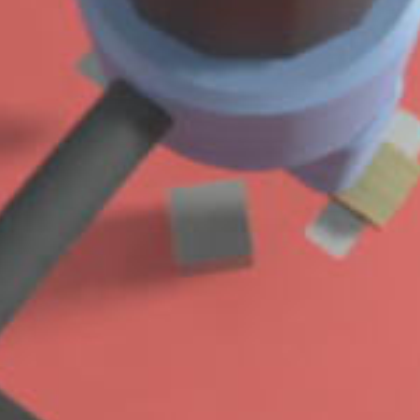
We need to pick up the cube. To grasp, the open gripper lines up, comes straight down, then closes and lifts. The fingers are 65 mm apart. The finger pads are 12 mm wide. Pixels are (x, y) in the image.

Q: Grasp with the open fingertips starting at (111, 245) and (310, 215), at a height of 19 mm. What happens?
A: It's held firmly, and lifts cleanly.
